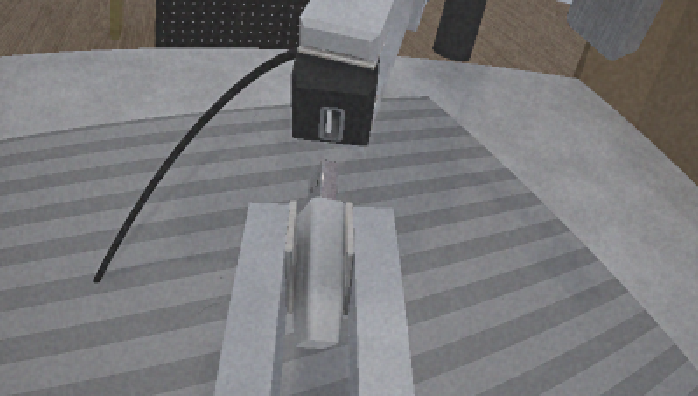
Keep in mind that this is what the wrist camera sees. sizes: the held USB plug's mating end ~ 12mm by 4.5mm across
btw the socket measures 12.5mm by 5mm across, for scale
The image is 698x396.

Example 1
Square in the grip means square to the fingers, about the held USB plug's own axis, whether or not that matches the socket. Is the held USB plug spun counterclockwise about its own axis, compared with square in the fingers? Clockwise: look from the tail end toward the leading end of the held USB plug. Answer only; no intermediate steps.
No

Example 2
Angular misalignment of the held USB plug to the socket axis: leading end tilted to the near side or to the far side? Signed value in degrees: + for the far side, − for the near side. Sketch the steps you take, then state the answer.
If it were straight, the held USB plug would be seen about 53° from end-on
It's seen about 63° from end-on
Its tail end leans 63 - 53 = 10° to the far side, so its leading end points to the near side
=> -10

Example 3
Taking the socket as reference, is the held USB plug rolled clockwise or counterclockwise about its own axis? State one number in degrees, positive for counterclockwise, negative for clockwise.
-19

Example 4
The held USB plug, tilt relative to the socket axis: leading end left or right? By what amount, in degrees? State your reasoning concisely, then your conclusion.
Leading end at [322, 170]
30 mm back along its center line: [318, 271]
If it were straight, that would be at [308, 263]
The difference has a component of 11.6 px right
At about 3.86 px/mm, that's 11.6 / 3.86 = 3.0 mm
Its tail end leans asin(3.0 / 30) = 6° that way, so its leading end points left
=> 6° left

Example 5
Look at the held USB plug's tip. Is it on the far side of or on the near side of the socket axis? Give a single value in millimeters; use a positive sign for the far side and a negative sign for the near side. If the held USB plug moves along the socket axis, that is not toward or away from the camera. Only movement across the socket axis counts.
2.3

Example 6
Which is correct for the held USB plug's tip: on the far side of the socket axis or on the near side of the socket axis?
Far side

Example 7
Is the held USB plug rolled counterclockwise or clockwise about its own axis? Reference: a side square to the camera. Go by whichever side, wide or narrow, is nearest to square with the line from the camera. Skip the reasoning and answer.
Clockwise
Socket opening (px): [331, 124]
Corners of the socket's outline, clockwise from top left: [324, 109], [341, 111], [338, 139], [322, 137]
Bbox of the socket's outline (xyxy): [322, 109, 341, 139]
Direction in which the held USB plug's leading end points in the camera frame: [0.03, -0.93, 0.36]
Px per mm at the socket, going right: 3.3
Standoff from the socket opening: 15.8 mm
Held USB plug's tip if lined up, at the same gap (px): [325, 165]
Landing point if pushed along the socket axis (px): [328, 129]
